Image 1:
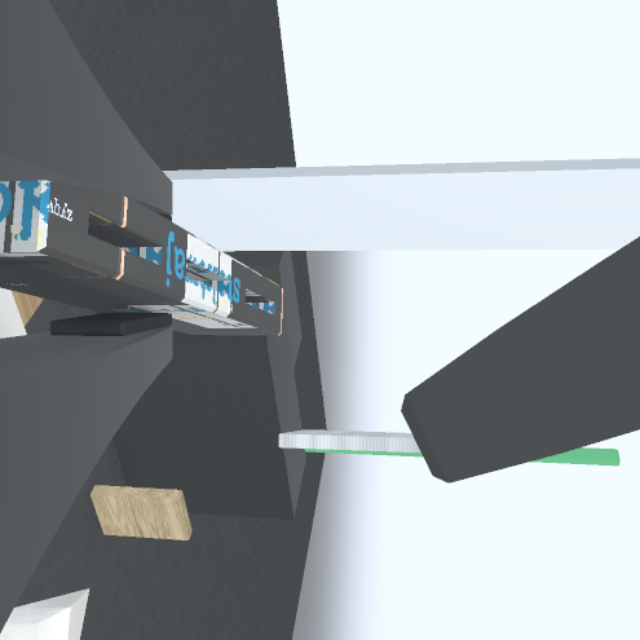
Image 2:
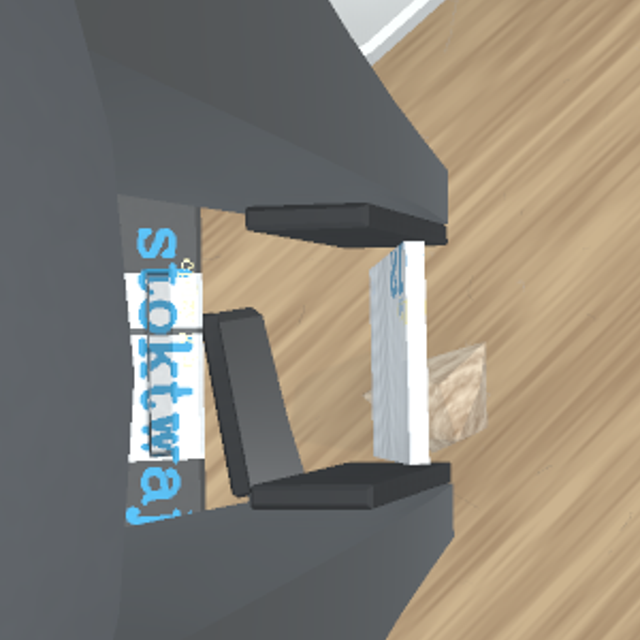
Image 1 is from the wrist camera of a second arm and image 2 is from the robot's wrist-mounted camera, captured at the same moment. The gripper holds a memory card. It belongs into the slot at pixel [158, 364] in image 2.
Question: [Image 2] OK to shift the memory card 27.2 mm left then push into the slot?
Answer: No. Swing the memory card's rear end 2 degrees down in the image, pivoting on its leading end. Then make that move, and push it straight in.
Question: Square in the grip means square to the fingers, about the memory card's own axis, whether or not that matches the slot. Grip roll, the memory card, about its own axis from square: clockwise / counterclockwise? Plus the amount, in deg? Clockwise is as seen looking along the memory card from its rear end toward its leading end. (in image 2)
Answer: 0 degrees
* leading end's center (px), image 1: [292, 437]
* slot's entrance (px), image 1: [210, 278]
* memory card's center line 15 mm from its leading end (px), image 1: [382, 440]
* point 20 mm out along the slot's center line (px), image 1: [321, 277]
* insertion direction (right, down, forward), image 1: [-0.97, 0.01, 0.24]
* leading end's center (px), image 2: [379, 362]
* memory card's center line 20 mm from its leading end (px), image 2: [401, 356]
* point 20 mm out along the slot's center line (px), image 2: [155, 365]
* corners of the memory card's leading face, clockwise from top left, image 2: [369, 270], [385, 270], [389, 455], [373, 456]
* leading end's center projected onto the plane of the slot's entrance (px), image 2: [365, 362]
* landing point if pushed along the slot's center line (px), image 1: [204, 434]
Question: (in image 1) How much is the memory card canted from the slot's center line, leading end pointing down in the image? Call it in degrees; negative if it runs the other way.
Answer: 0
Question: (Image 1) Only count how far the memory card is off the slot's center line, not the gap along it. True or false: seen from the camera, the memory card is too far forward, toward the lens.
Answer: True
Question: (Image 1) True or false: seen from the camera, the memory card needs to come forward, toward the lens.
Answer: False
